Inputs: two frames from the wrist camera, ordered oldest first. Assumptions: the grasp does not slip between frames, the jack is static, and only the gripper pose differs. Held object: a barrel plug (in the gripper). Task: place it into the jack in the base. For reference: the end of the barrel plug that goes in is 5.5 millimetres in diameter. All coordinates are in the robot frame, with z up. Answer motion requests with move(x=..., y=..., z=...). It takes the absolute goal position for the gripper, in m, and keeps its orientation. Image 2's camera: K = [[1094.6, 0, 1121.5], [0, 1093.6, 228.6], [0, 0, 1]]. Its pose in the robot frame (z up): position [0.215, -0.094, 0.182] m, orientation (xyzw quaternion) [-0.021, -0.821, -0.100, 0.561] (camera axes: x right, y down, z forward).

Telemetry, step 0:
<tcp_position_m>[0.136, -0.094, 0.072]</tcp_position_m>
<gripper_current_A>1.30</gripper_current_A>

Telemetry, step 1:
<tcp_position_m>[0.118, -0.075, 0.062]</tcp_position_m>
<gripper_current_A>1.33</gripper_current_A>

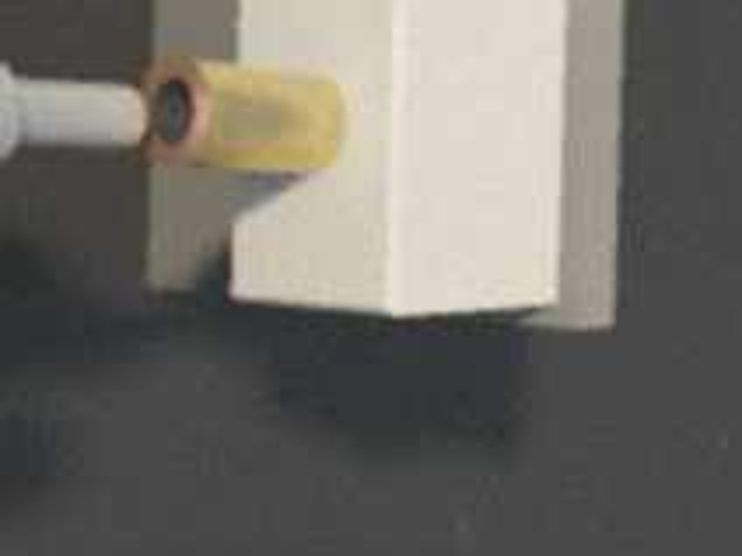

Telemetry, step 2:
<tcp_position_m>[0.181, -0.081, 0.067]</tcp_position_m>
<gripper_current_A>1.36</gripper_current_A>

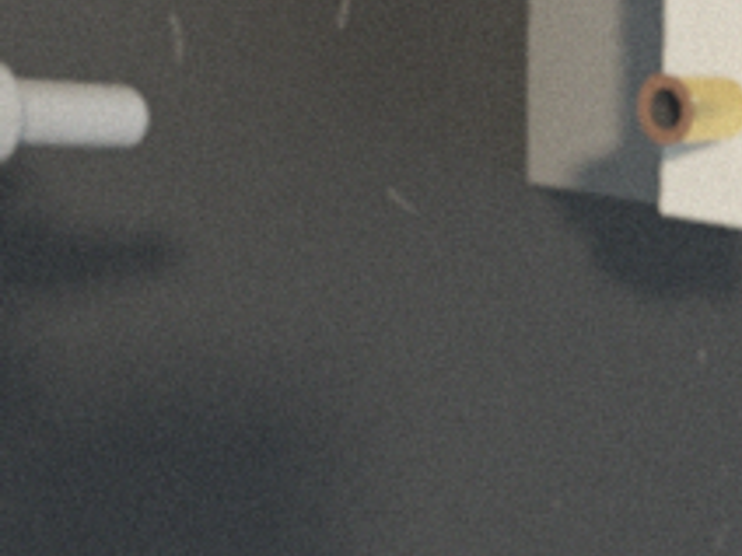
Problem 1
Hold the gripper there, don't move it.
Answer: move(x=0.181, y=-0.081, z=0.067)
